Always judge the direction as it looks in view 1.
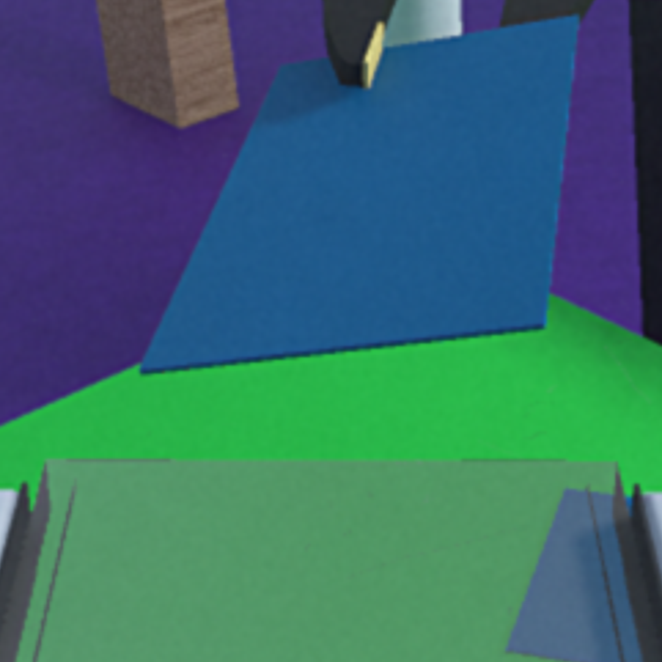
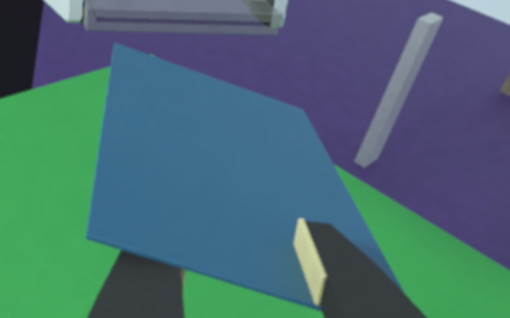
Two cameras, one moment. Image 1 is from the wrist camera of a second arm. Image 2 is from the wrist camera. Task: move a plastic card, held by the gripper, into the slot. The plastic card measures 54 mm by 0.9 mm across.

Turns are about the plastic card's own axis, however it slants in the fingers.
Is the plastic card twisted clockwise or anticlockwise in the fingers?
anticlockwise
